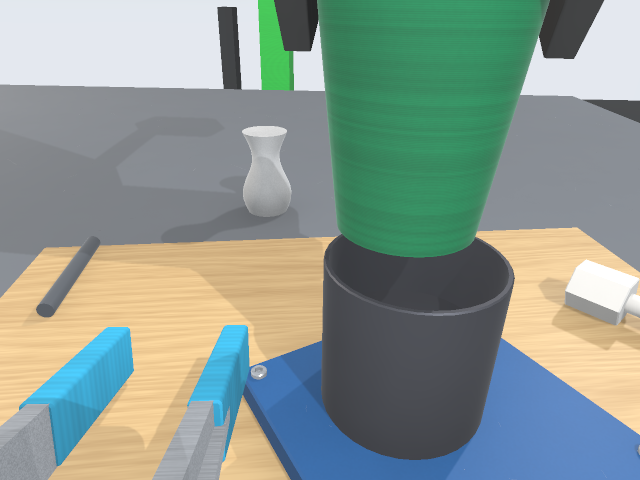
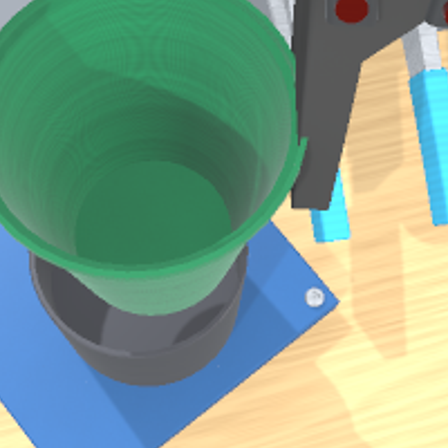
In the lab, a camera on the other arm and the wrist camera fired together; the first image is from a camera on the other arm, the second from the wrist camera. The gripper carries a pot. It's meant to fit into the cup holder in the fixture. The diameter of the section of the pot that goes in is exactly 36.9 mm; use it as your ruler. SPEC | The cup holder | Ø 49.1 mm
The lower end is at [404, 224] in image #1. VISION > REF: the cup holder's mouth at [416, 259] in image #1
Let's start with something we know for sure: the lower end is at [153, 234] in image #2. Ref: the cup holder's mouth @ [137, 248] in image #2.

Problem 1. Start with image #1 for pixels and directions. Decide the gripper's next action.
It's lined up and straight, so push it straight in.
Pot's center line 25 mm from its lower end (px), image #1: [414, 132]
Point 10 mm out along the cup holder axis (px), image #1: [420, 226]
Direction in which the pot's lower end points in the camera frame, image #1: [-0.01, 0.89, 0.45]
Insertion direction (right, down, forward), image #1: [-0.01, 0.89, 0.46]
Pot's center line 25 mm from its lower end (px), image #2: [147, 197]
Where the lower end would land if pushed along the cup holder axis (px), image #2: [155, 247]
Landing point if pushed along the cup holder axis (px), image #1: [401, 258]
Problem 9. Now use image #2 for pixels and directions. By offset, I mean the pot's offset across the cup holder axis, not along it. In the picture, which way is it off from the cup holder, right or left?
right
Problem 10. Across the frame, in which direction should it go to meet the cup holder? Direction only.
left
